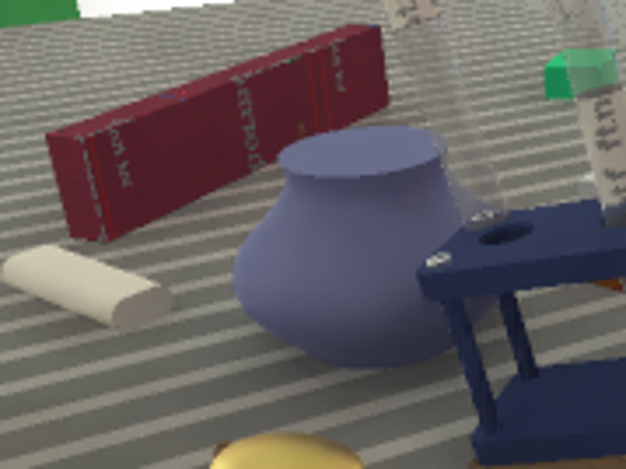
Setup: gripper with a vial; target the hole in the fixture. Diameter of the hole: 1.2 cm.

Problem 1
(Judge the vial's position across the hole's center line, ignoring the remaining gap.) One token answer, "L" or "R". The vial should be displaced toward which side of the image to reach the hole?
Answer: R

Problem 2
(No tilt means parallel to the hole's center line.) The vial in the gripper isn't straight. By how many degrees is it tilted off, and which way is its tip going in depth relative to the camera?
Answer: 8°, tip toward the camera

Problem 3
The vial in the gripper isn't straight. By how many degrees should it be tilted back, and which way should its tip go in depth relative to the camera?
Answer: 8°, tip away from the camera

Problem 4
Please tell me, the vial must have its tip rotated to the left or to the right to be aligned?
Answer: To the left.

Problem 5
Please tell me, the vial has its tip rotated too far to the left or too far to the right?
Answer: Too far to the right.
